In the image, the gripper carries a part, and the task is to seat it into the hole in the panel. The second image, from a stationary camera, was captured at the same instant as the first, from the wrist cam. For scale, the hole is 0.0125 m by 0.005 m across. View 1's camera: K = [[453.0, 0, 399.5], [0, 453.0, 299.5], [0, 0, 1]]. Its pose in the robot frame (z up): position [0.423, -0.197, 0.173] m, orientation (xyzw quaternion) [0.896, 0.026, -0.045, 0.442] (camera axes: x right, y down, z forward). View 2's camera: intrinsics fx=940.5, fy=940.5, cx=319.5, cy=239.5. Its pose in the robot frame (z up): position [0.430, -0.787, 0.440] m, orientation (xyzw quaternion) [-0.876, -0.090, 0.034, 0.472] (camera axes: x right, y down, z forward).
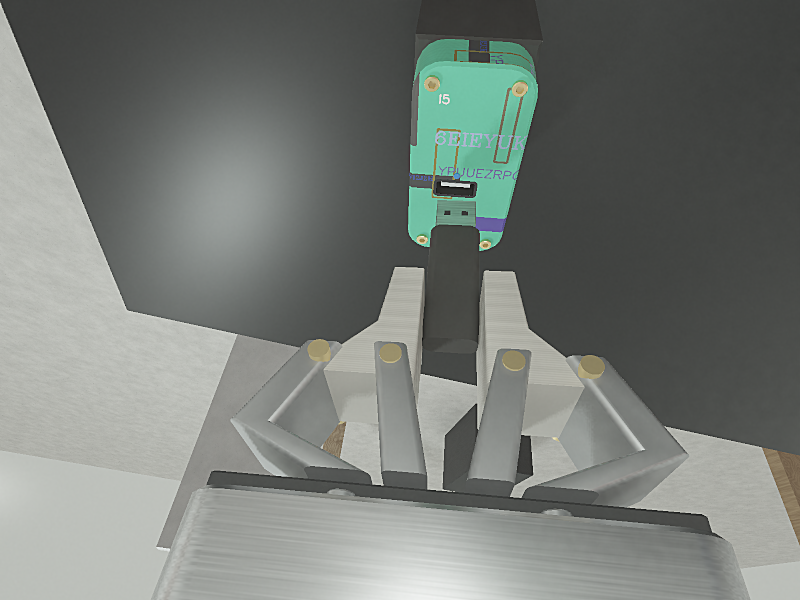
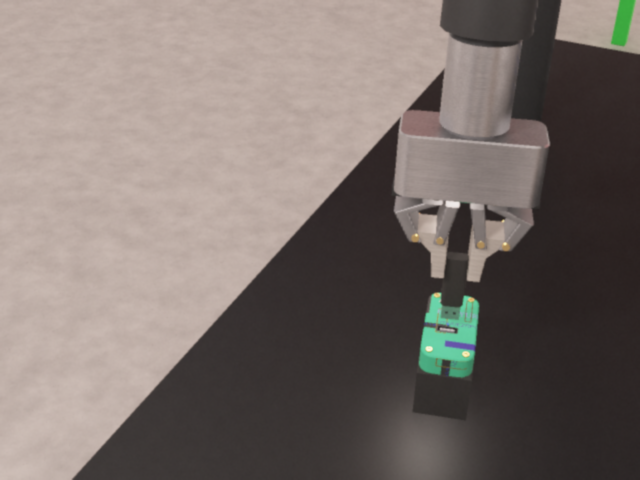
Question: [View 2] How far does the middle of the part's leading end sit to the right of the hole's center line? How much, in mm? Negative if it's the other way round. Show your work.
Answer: Tip at (449, 317), hole at (447, 329)
Gap along the axis ≈ 9.5 mm
Pushed straight in, it lands at (448, 328)
Its miss has a component of 0.9 px to the right
Scale that way ≈ 1.53 px/mm
Offset = 0.9 / 1.53 = 0.6 mm
=> 0.6
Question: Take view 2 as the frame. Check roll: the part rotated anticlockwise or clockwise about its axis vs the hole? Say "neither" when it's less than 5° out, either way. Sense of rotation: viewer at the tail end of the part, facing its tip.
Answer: neither
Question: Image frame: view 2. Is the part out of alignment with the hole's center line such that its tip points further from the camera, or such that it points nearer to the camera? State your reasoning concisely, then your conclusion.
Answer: If it were straight, the part would be seen about 53° from end-on
It's seen about 49° from end-on
Its tail end leans 53 - 49 = 4° nearer to the camera, so its tip points further from the camera
=> Further
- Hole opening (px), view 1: (455, 188)
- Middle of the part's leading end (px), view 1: (456, 205)
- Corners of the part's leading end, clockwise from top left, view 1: (437, 199), (476, 200), (474, 211), (437, 209)
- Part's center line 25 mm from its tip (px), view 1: (453, 267)
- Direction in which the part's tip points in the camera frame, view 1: [0.10, -0.82, 0.56]
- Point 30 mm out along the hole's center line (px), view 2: (451, 292)
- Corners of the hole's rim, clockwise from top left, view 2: (438, 325), (456, 328), (456, 333), (437, 330)
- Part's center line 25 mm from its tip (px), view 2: (453, 287)
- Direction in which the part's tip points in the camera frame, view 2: [-0.01, 0.80, 0.60]
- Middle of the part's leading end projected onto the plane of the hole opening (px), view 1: (457, 186)
